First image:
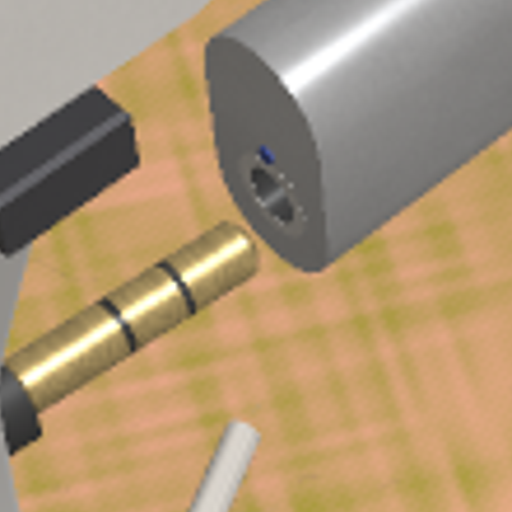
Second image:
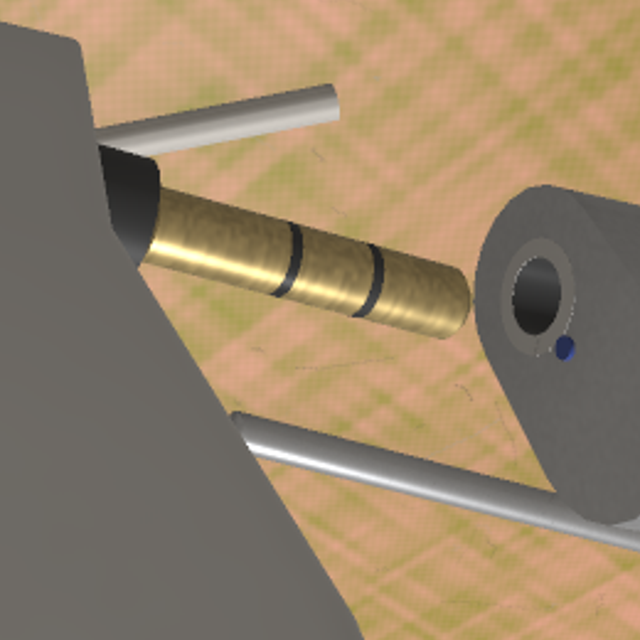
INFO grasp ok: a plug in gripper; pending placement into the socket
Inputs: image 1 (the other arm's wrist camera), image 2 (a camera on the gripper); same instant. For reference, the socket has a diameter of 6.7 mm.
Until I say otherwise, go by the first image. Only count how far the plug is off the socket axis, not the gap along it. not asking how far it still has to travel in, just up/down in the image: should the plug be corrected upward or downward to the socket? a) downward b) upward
b
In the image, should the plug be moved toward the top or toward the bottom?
Top
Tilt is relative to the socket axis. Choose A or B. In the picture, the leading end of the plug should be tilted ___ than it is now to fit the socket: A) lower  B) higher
B
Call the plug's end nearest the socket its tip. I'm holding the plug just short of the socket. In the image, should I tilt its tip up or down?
Up
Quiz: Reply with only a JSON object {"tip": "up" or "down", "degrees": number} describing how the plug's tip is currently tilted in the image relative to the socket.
{"tip": "down", "degrees": 3}
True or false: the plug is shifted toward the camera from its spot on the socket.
True
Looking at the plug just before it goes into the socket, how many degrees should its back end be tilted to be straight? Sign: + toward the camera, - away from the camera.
+2°
